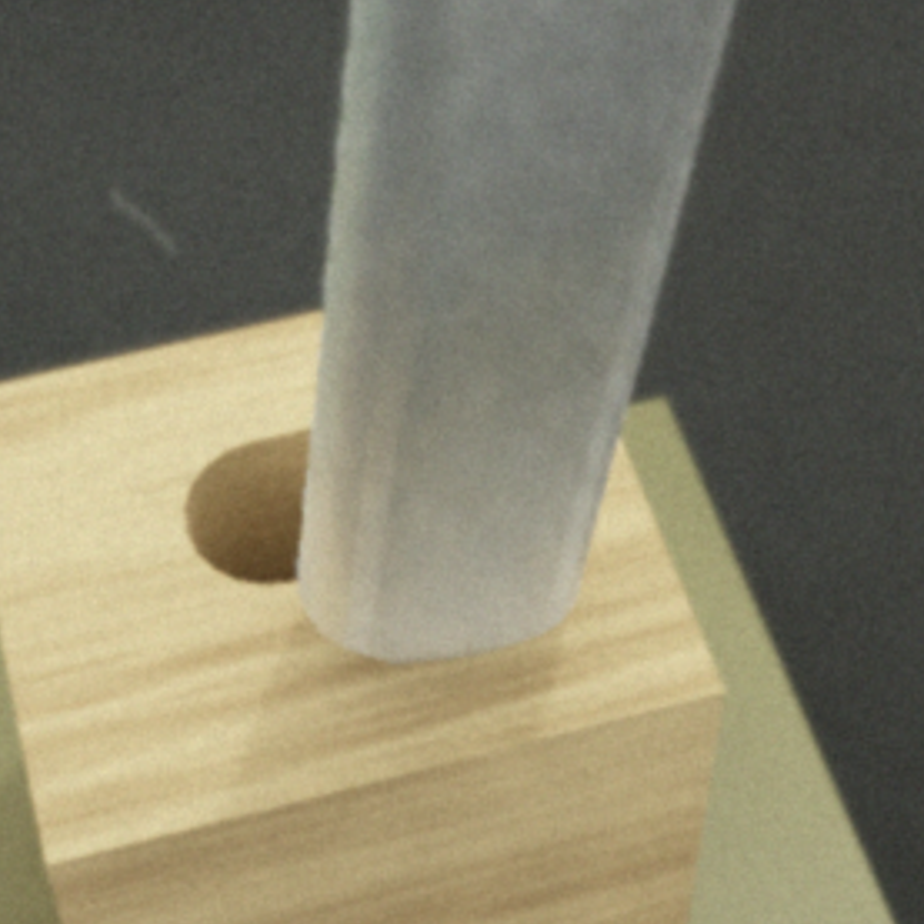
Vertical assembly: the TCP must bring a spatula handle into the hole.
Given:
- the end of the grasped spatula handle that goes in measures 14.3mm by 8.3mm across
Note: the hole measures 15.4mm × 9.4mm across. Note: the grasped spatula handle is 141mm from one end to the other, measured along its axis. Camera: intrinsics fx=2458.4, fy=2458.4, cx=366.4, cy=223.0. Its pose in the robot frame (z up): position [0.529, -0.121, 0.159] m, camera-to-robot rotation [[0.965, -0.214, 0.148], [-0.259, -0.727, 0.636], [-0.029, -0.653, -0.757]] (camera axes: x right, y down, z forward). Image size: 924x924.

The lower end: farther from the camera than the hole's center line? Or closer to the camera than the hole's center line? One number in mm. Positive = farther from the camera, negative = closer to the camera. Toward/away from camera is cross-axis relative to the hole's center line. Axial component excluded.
-8.1
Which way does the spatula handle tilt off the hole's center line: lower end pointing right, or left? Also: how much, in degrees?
Left, 6°
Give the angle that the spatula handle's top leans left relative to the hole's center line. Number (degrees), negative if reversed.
-6
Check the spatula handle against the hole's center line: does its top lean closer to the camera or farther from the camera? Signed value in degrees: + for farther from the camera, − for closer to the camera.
-1
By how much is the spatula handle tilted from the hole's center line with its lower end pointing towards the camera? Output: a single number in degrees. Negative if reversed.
-1
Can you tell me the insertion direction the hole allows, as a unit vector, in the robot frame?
[0.00, 0.00, -1.00]
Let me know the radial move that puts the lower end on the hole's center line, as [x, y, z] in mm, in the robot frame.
[-3.3, 9.1, 0.0]
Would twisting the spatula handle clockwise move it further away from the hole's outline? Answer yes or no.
Yes
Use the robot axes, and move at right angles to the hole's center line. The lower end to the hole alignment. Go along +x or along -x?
-x
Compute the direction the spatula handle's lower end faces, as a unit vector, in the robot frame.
[-0.09, 0.05, -0.99]
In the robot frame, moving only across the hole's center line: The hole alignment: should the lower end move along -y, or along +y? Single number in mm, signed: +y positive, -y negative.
9.1
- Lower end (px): (432, 616)
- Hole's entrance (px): (326, 497)
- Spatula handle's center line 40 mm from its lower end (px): (527, 88)
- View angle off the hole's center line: 35°
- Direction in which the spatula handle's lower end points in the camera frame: [-0.07, 0.64, 0.77]
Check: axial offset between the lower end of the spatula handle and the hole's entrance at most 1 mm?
Yes
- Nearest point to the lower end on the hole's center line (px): (325, 491)
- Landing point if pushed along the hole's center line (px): (432, 622)
